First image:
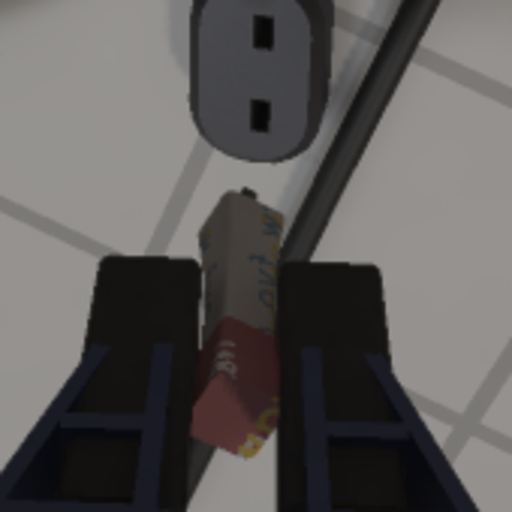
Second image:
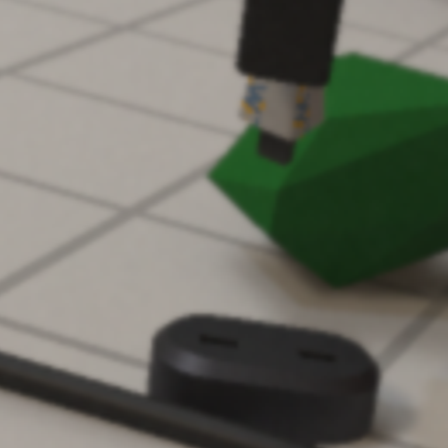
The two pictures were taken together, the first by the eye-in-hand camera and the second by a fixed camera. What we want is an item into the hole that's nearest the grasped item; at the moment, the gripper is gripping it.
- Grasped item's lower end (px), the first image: (242, 201)
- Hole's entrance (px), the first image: (260, 116)
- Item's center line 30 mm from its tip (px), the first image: (235, 389)
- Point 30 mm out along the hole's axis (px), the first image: (204, 256)
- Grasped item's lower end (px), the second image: (274, 158)
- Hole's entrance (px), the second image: (220, 340)
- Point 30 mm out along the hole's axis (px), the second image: (255, 87)
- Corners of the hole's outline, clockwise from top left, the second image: (202, 334), (238, 339), (237, 346), (201, 341)
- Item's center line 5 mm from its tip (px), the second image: (281, 116)
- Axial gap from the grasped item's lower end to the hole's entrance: 23.4 mm
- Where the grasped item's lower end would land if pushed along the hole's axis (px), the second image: (245, 353)
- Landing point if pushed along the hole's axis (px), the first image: (281, 97)
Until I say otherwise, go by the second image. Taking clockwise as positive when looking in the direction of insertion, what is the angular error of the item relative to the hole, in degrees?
27.4°
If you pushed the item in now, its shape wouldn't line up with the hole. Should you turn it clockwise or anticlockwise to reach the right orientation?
Turn it anticlockwise.
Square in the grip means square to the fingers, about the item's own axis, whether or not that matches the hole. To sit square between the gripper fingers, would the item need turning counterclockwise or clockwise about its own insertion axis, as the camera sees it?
Counterclockwise
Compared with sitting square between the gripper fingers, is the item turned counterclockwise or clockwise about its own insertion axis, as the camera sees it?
Clockwise
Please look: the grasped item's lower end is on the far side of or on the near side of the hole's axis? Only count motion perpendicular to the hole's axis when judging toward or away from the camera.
Near side
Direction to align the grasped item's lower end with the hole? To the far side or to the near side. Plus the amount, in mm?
Far side, 2.6 mm
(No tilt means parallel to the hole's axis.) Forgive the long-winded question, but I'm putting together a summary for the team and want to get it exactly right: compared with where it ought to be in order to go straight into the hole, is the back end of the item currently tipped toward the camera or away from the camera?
Toward
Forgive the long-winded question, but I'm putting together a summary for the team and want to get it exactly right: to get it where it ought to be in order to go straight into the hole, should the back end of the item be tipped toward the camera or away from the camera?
Away
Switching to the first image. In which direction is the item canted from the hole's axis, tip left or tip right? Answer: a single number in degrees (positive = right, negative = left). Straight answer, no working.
-10.6
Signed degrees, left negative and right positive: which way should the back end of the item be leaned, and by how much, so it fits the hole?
-10.6°
